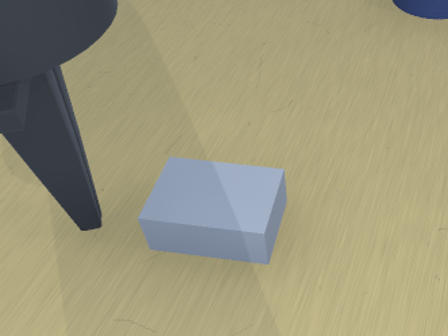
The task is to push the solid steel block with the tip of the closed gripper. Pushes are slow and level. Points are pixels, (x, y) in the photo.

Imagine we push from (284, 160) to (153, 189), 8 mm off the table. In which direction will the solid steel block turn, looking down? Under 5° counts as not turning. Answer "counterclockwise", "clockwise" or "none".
counterclockwise

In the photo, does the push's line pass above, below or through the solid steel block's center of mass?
Above it

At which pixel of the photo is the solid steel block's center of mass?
(217, 209)

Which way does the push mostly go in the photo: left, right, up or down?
left
